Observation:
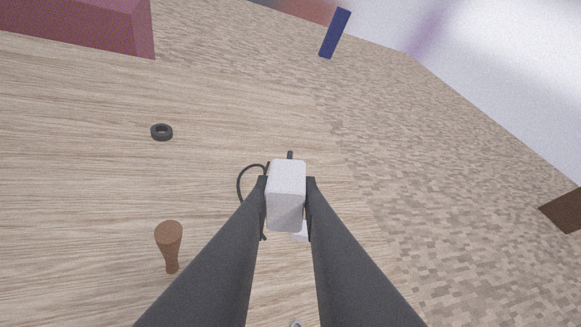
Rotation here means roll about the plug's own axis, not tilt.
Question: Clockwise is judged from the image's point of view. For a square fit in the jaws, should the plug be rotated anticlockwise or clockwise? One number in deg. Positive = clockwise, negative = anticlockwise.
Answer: 0

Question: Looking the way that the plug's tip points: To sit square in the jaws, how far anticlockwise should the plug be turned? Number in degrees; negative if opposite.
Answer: 0

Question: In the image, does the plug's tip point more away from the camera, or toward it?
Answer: away
